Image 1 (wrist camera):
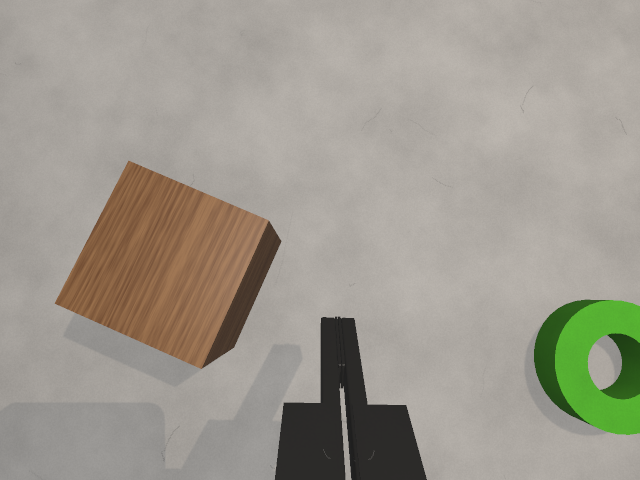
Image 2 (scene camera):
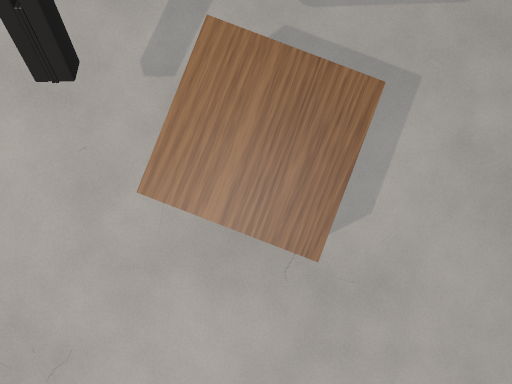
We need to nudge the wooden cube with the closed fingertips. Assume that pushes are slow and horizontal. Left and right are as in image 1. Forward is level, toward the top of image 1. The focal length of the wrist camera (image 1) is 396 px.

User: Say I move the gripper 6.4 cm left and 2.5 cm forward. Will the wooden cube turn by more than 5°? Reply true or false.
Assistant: false

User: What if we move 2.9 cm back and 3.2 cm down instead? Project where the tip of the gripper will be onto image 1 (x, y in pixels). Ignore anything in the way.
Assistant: (333, 382)

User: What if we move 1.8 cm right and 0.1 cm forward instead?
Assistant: (380, 325)
